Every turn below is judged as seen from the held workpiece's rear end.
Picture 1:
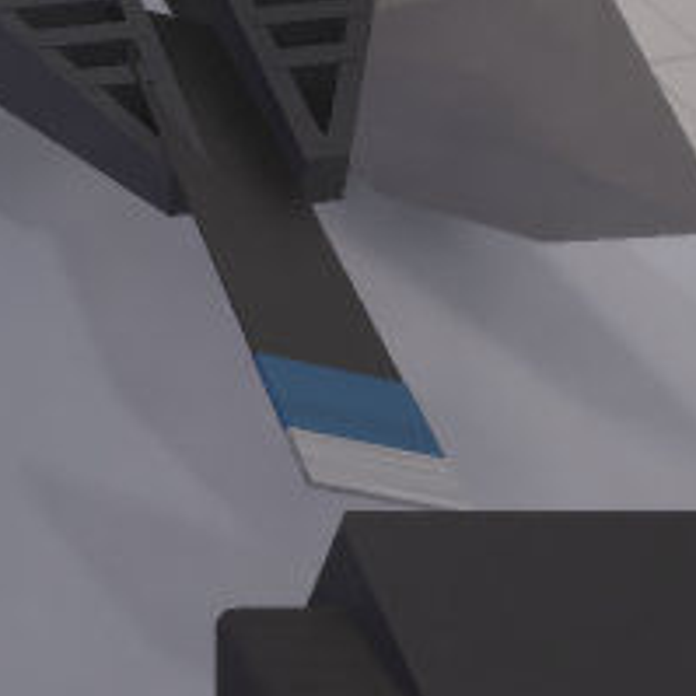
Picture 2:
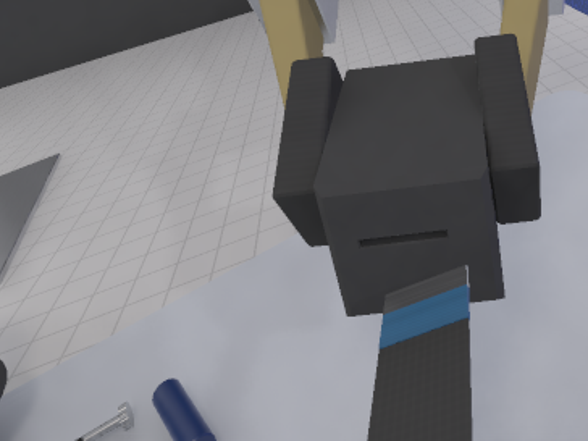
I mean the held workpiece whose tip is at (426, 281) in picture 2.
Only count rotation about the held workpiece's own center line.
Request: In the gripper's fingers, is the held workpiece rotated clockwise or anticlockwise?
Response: anticlockwise
